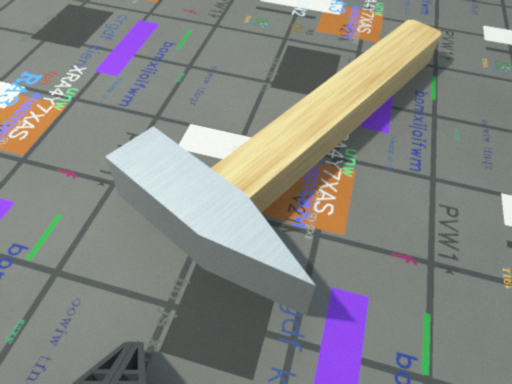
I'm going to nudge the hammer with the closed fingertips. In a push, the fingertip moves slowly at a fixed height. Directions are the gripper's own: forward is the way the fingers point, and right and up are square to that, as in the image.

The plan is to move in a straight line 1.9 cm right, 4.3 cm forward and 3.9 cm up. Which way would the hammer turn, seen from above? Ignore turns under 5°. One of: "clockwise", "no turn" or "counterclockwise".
no turn
